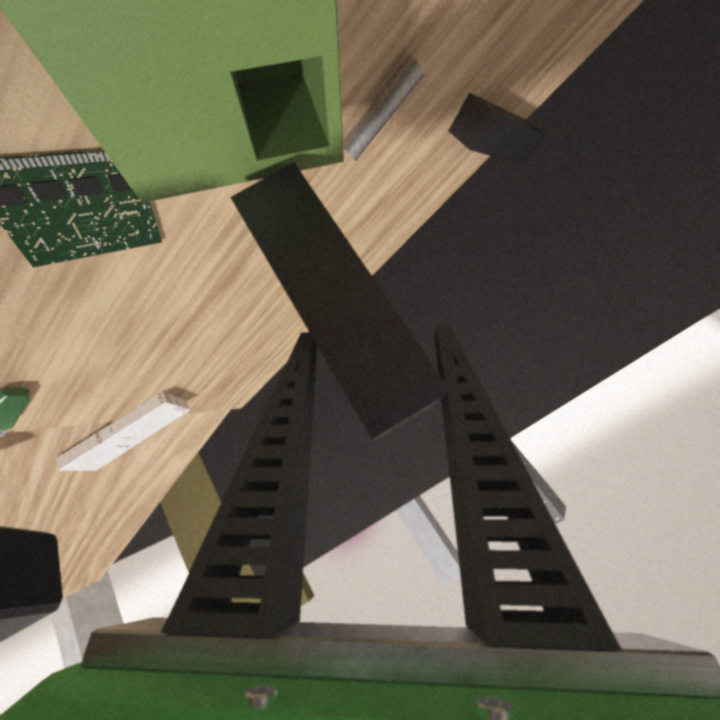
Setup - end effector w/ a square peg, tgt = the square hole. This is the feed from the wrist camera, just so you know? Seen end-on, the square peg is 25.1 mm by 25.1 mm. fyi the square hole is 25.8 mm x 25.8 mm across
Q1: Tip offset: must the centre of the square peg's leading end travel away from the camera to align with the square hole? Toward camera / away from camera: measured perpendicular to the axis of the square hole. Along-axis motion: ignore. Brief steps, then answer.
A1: Tip at (274, 204), square hole at (286, 113)
Gap along the axis ≈ 5.8 mm
Pushed straight in, it lands at (271, 194)
Its miss has a component of 74.0 px away from the camera
Scale that way ≈ 2.81 px/mm
Offset = 74.0 / 2.81 = 26.3 mm
Answer: No
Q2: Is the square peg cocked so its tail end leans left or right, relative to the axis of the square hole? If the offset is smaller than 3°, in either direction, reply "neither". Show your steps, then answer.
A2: Tip at (274, 204)
50 mm back along its center line: (339, 308)
If it were straight, that would be at (302, 316)
The difference has a component of 37.3 px right
At about 3.04 px/mm, that's 37.3 / 3.04 = 12.3 mm
Its tail end leans asin(12.3 / 50) = 14° that way, so its tip points left
Answer: Right
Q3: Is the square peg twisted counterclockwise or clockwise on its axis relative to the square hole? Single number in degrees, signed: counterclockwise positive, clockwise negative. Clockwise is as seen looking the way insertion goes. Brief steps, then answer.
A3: Across its tip, its midline runs from (245, 221) to (303, 188)
Matched to the square hole, that would run from (243, 218) to (303, 192)
So it's rolled about 8° counterclockwise
Answer: +8
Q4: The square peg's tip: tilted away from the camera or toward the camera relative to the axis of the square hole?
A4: Toward
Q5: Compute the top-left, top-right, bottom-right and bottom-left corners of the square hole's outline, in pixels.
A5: (229, 71), (322, 55), (329, 146), (256, 160)
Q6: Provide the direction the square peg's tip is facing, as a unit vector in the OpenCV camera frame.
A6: [-0.51, -0.82, 0.26]
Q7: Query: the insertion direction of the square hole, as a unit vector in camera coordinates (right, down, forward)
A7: [-0.27, -0.89, 0.37]
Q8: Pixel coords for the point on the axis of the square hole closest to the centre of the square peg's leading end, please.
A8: (289, 125)
